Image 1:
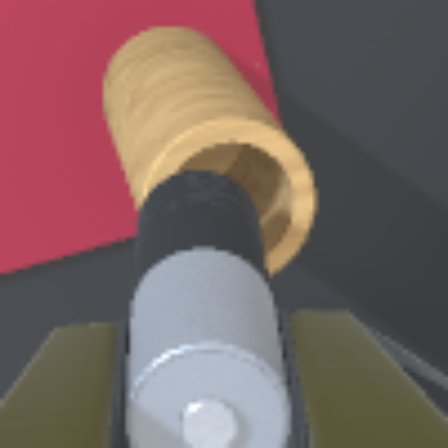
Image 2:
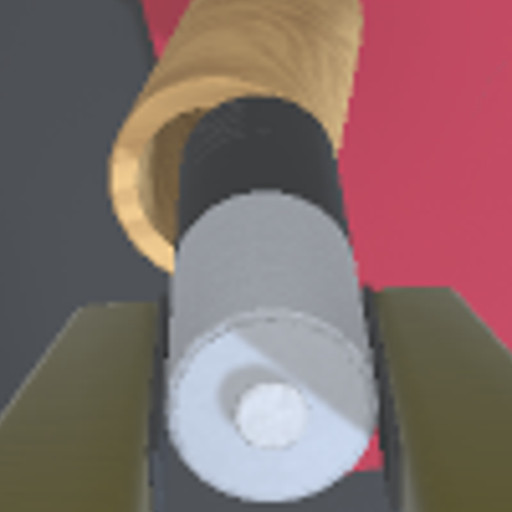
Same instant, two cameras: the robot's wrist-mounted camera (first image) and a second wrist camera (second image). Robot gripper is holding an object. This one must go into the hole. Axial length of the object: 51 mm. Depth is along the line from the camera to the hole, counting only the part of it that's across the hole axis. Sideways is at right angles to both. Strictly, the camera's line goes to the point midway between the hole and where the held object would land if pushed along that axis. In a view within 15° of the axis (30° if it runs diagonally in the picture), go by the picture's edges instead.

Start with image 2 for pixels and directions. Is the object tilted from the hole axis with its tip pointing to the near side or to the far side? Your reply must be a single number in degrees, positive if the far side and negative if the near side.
3
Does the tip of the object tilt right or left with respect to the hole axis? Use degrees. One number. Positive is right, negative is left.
-6
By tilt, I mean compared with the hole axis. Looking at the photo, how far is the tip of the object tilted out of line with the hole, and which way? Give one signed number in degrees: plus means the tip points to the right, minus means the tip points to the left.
-6°
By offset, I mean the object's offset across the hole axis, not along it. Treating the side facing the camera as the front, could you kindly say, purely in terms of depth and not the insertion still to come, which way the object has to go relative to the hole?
Toward the back
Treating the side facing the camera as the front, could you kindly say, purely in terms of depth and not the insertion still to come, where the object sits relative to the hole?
In front of it
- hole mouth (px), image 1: (229, 206)
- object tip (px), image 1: (198, 227)
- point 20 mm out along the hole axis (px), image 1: (260, 263)
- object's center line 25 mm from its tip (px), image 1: (202, 310)
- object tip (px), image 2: (258, 168)
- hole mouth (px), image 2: (218, 185)
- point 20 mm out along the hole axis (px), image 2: (187, 269)
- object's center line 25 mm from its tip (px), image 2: (264, 270)
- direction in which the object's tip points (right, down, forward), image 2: [-0.04, -0.42, 0.91]
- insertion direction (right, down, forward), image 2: [0.08, -0.43, 0.90]
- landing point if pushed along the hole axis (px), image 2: (259, 164)
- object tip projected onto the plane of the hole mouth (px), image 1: (197, 225)
